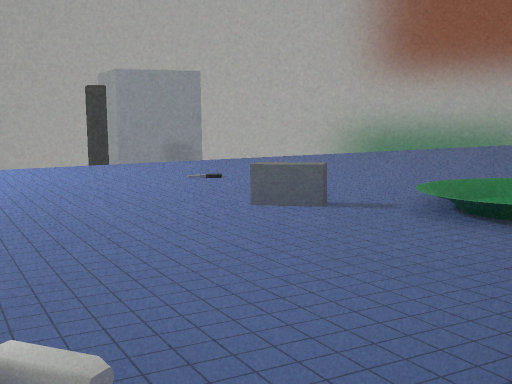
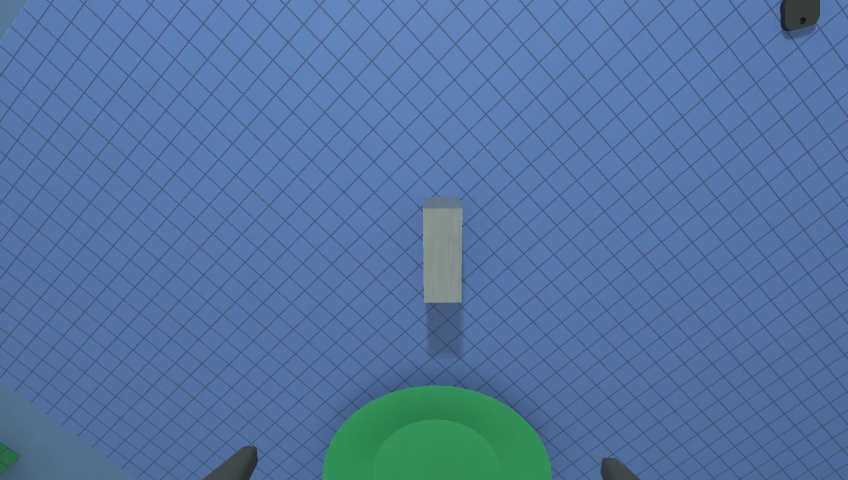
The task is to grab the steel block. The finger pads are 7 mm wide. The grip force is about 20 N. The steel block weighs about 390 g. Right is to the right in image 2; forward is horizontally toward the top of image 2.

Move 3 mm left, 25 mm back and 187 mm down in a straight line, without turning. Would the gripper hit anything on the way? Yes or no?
No
